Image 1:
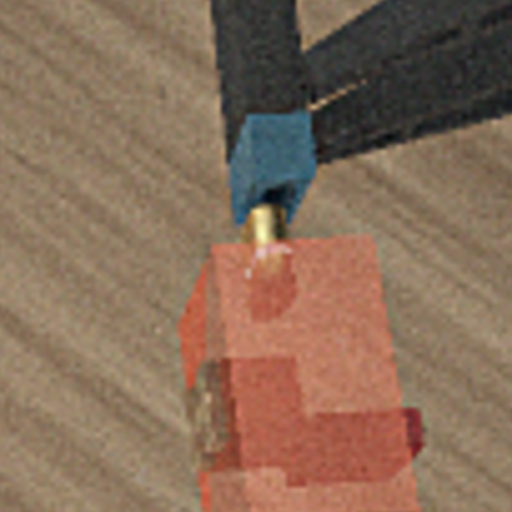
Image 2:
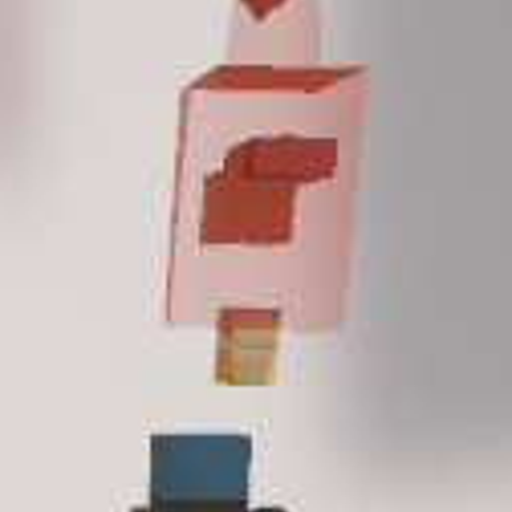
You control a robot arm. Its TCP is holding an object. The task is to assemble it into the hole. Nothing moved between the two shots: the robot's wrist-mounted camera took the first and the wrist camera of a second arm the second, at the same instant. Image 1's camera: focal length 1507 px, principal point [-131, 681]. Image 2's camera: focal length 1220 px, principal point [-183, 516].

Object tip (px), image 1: [261, 223]
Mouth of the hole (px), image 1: [274, 203]
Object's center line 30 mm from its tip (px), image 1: [295, 443]
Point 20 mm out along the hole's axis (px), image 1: [290, 342]
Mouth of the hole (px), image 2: [200, 433]
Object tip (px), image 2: [243, 384]
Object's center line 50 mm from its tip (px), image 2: [273, 29]
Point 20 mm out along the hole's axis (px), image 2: [206, 294]
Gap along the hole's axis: 7 mm
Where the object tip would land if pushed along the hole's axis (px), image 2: [241, 431]
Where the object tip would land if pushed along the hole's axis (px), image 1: [256, 174]

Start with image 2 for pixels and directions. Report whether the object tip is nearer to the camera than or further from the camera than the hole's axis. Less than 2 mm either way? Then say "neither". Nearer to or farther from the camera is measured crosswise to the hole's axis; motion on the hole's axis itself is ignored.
Further

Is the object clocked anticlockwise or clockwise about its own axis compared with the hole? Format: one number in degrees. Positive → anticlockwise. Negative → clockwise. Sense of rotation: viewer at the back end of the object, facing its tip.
-1

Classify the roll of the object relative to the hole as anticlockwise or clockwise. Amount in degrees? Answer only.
Clockwise, 1°

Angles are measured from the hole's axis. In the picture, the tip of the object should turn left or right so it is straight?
right

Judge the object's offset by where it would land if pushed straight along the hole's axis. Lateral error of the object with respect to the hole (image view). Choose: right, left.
Right

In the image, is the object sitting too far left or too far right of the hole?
Right

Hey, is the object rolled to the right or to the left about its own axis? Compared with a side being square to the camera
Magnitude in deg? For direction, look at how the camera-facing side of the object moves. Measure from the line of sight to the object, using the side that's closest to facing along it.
Can't tell exactly from this view: probably between 9° left and 22° right. I'd look again from closer, or from another side.

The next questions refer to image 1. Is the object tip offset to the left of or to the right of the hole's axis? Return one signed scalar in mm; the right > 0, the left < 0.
-2
